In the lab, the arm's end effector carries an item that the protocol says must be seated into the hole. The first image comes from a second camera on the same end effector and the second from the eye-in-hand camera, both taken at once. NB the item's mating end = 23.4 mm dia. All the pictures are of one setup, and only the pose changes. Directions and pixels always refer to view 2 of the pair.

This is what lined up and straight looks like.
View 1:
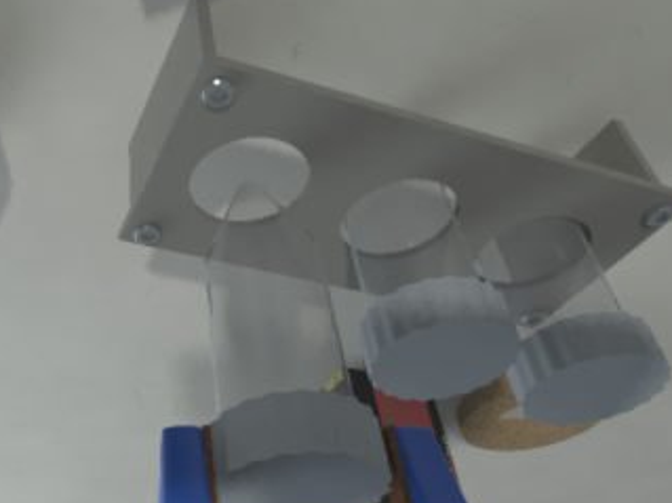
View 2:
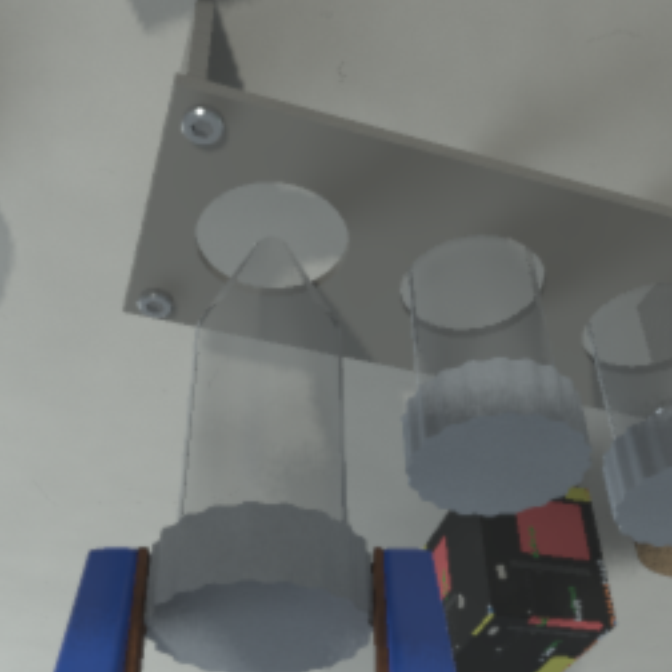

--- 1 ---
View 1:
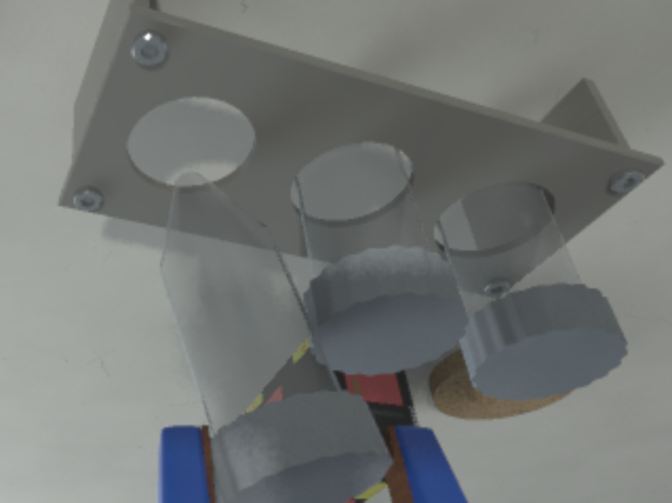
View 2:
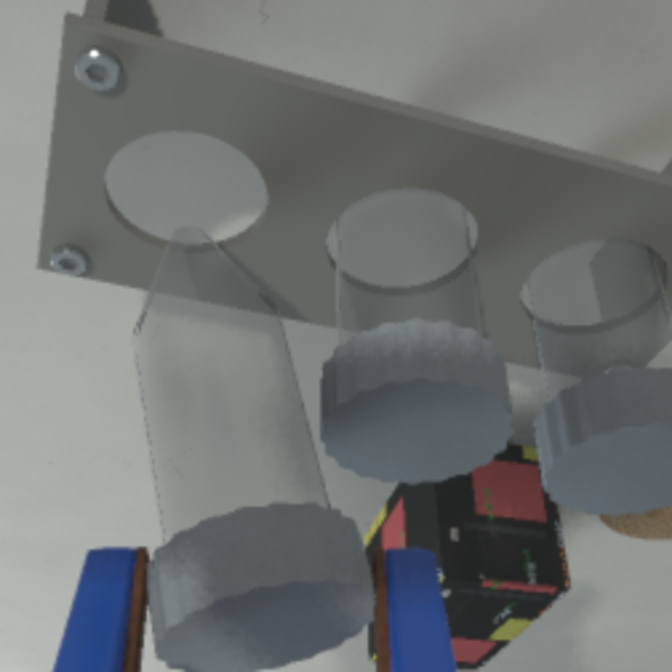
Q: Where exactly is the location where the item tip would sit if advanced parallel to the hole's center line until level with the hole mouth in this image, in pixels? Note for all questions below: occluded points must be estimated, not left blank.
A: (189, 225)
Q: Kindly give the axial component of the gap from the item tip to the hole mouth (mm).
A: 2.8 mm

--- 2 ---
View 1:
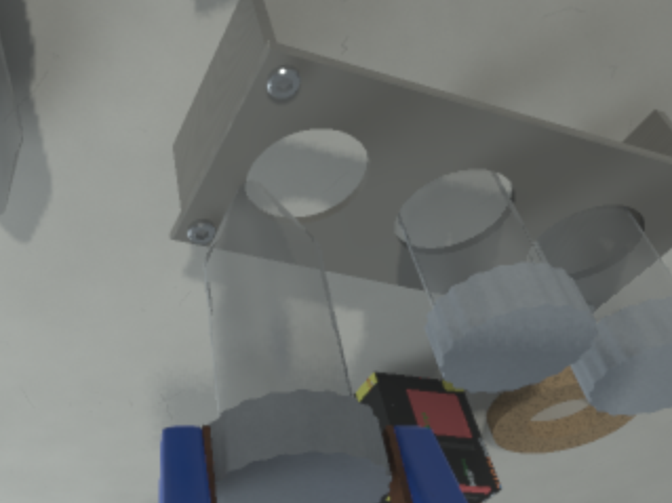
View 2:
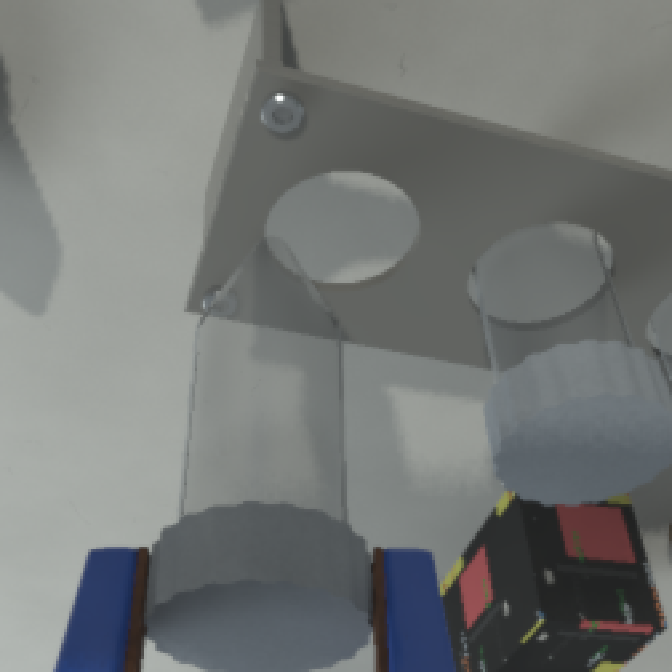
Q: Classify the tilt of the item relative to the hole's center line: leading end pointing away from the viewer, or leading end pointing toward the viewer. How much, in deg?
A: toward, 2°
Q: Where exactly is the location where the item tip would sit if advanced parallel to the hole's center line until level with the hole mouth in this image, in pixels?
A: (271, 248)
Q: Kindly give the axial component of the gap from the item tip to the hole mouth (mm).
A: 0.3 mm
